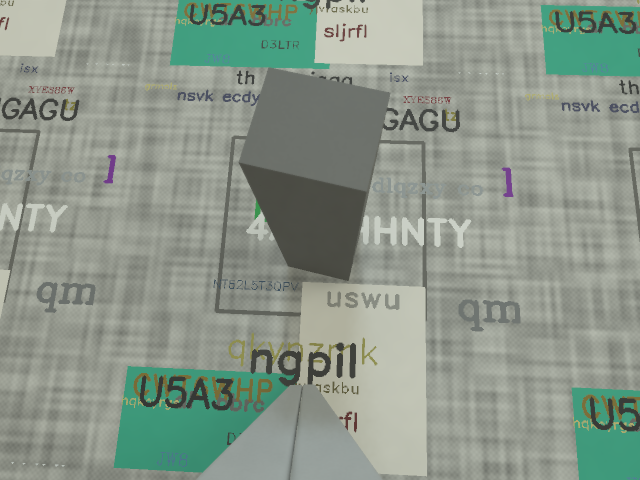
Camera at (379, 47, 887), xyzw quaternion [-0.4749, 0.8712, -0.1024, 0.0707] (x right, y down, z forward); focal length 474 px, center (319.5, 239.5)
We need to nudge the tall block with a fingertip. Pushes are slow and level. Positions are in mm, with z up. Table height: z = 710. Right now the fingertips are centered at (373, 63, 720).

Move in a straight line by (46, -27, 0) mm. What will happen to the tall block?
It slides, and turns clockwise by about 30° (seen from above).

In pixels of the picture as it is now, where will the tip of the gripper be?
(300, 247)
